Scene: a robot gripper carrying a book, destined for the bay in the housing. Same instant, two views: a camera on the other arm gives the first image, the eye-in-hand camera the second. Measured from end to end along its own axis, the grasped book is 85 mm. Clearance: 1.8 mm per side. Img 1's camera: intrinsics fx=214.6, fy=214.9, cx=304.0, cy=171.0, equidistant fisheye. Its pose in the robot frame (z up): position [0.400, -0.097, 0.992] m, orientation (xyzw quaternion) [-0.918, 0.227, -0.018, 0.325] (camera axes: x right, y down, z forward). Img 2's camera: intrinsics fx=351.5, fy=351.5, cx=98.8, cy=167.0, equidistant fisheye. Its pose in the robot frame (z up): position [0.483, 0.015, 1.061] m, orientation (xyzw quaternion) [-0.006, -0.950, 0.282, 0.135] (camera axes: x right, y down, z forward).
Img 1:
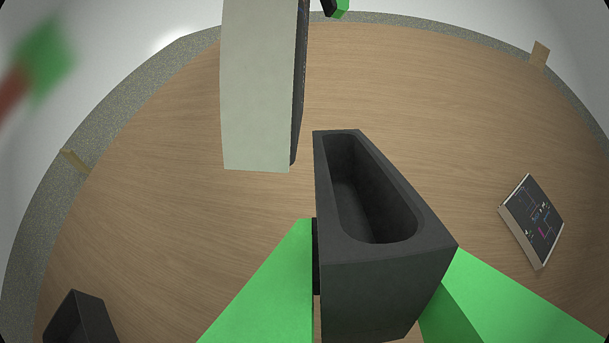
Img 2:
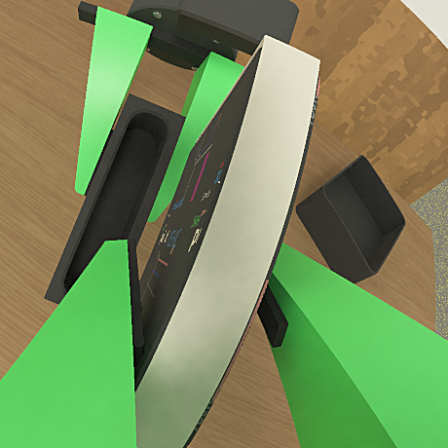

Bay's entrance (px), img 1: (351, 158)
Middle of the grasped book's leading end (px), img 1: (281, 124)
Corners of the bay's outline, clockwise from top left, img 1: (320, 132), (353, 130), (430, 232), (345, 242)
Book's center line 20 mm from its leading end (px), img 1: (283, 73)
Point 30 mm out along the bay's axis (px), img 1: (351, 80)
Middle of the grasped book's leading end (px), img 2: (175, 243)
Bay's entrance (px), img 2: (117, 206)
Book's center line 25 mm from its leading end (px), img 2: (184, 245)
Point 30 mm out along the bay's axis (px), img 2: (124, 204)
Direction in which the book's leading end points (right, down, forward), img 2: [0.08, 0.20, 0.98]
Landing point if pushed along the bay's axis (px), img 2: (167, 241)
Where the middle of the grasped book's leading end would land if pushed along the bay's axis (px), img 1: (284, 156)
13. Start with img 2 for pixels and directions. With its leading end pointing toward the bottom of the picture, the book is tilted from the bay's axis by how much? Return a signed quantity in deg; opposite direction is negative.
+4
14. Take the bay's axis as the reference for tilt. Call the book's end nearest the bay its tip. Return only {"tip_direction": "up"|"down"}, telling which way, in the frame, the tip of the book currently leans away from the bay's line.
{"tip_direction": "down"}
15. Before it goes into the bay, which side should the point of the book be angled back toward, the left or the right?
It should be angled back toward the left.
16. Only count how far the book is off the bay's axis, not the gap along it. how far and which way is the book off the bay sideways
22.7 mm right
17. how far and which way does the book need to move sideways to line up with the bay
22.7 mm left
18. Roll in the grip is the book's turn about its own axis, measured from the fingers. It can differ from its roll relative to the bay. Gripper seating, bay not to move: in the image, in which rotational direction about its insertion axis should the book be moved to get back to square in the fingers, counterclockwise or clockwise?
Counterclockwise
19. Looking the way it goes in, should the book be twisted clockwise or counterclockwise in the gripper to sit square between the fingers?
It should be twisted counterclockwise in the gripper.
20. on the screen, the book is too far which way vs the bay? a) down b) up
a
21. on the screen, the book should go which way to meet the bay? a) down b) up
b
